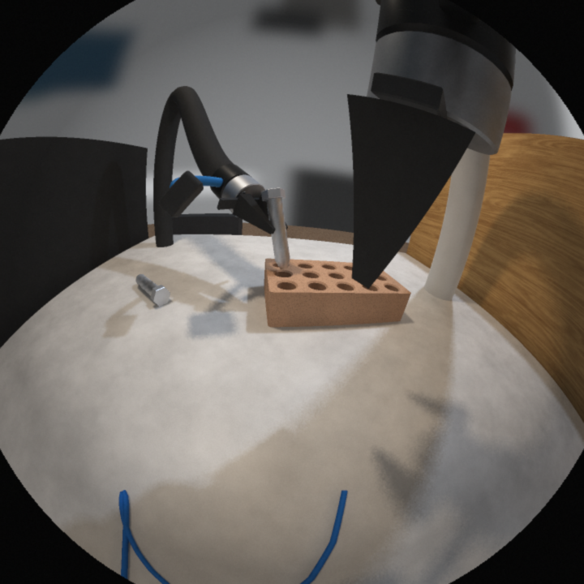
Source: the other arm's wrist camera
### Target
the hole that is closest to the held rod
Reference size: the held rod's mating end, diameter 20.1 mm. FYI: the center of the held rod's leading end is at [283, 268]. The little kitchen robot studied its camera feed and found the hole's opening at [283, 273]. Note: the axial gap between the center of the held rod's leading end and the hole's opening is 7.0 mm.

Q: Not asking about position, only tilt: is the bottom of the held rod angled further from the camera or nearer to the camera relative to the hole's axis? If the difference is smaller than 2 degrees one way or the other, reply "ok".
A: Nearer
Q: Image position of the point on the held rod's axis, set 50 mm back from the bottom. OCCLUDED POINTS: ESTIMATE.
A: [278, 230]
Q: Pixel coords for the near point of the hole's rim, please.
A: [282, 276]
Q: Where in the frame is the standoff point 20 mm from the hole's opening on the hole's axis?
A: [284, 259]
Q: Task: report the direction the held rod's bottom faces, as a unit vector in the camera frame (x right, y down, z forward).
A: [0.13, 0.95, 0.29]
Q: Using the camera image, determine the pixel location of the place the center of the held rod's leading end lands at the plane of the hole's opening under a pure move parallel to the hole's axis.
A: [283, 273]
